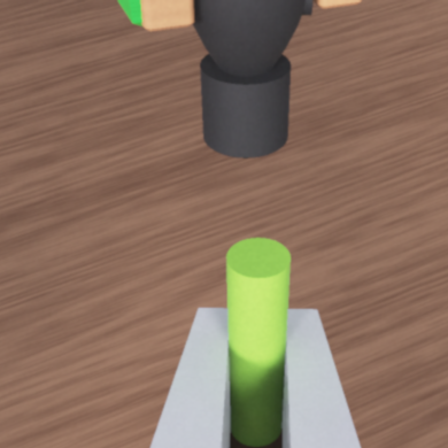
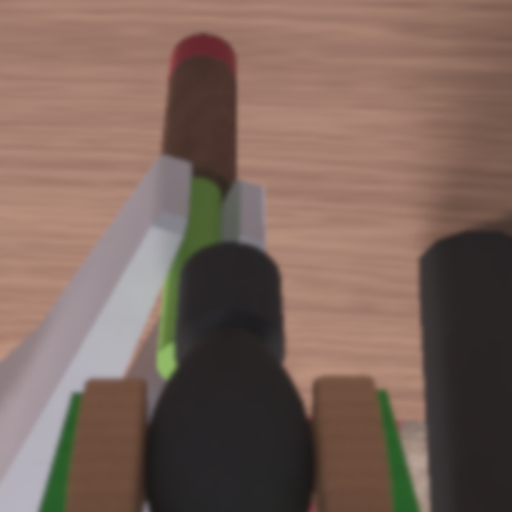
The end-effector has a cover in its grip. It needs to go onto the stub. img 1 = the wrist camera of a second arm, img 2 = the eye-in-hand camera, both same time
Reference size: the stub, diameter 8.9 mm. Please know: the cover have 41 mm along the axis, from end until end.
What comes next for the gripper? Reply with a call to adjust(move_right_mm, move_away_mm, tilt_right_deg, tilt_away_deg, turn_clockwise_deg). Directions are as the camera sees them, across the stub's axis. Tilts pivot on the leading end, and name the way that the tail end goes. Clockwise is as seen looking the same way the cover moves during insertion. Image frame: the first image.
adjust(2.0, -22.0, 0, 0, 0)
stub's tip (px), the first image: (258, 257)
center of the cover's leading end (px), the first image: (245, 136)
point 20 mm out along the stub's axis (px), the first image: (260, 129)
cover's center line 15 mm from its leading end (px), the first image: (245, 44)
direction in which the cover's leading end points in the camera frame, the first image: [-0.02, 0.76, 0.65]
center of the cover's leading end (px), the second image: (230, 280)
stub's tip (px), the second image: (188, 363)
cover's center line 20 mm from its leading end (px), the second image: (229, 408)
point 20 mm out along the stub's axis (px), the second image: (181, 488)
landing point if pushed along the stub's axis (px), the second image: (230, 246)
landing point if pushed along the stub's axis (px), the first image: (245, 172)
